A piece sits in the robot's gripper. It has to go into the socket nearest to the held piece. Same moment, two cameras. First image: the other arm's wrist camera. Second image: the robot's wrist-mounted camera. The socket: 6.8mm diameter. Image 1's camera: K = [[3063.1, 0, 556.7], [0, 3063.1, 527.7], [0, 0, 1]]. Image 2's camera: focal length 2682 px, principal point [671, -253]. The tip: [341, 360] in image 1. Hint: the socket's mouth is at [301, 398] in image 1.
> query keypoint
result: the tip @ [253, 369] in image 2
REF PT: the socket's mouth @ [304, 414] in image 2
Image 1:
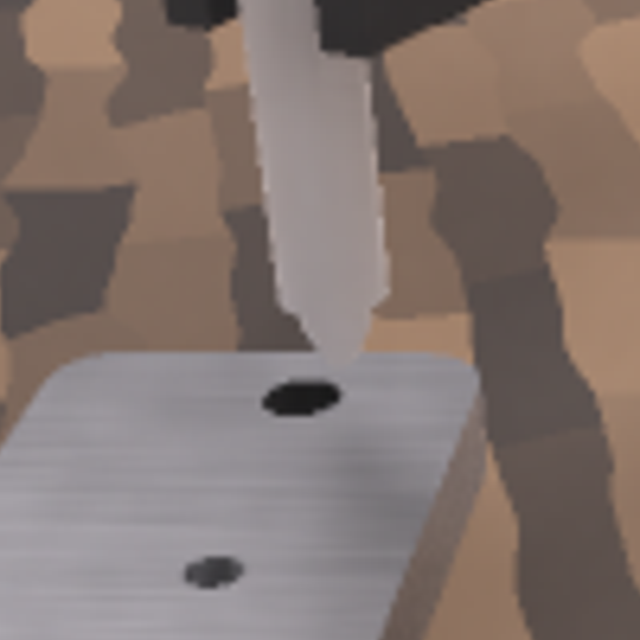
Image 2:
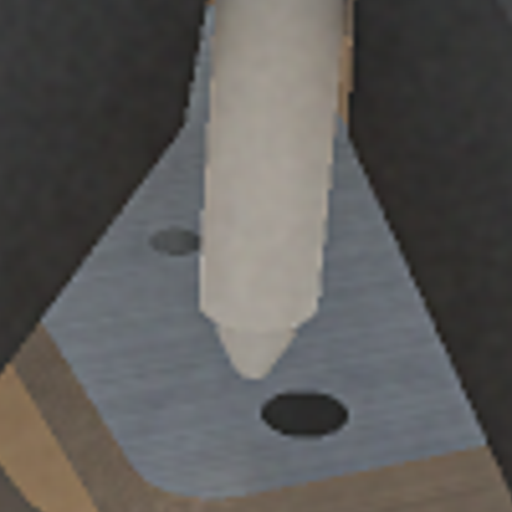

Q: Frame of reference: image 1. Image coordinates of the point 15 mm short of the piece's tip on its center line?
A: [322, 194]
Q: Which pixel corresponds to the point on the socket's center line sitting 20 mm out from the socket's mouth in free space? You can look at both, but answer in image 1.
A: [274, 179]
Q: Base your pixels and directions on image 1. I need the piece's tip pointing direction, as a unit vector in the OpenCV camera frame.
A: [0.07, 0.87, 0.49]
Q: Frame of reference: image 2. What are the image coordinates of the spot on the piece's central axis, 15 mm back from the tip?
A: [266, 196]
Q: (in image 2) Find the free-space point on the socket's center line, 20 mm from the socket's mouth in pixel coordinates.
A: [323, 184]
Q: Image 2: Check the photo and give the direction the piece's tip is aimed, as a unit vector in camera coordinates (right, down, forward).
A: [-0.11, 0.95, 0.30]
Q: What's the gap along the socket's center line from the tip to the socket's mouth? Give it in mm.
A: 4.1 mm
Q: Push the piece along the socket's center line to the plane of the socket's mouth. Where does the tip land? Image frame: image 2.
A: [249, 416]
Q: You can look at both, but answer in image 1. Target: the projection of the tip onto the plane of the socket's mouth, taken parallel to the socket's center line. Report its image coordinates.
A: [346, 404]
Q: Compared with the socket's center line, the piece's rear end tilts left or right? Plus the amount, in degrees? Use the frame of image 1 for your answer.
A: 0.0°
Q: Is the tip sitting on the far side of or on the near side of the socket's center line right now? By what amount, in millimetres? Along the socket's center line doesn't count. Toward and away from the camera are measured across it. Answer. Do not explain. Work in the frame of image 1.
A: Near side, 2.2 mm
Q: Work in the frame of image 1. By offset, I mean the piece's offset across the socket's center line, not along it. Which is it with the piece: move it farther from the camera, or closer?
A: Move it farther from the camera, 2.2 mm.
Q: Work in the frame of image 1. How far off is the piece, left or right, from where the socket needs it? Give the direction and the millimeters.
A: 3.7 mm right
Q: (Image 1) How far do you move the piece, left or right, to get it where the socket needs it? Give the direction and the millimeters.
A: 3.7 mm left
